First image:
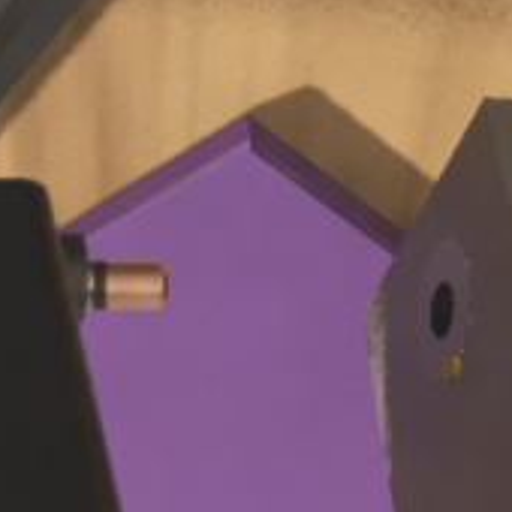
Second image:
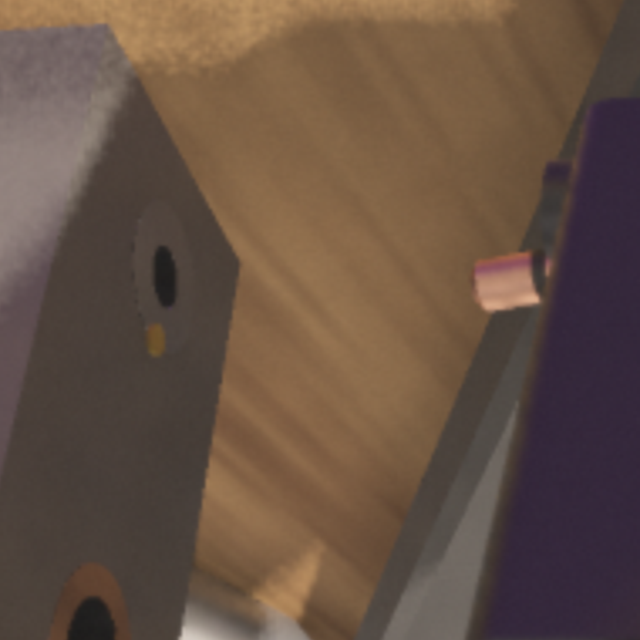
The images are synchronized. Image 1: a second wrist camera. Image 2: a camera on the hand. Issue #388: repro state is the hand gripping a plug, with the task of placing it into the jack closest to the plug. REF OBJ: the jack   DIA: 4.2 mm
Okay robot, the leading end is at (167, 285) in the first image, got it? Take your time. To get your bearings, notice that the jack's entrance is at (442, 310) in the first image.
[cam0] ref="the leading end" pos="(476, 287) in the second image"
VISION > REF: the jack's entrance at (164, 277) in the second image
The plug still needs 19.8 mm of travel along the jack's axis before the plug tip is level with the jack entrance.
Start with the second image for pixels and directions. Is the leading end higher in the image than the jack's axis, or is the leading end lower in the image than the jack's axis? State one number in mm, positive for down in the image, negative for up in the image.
2.1

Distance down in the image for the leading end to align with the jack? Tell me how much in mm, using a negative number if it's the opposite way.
-2.1

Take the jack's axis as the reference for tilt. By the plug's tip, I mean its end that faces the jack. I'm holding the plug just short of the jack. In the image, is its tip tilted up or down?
Down

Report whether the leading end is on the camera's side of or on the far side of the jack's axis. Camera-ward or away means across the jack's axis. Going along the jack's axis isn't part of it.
far side

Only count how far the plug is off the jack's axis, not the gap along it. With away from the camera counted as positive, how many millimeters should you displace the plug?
-1.0 mm

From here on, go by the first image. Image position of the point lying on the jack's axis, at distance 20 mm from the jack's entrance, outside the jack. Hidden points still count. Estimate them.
(158, 290)

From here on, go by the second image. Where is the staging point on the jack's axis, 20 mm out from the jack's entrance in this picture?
(474, 255)

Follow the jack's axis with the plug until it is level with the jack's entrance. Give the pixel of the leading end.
(173, 308)

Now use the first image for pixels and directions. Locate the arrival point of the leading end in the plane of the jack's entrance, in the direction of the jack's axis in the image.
(456, 305)
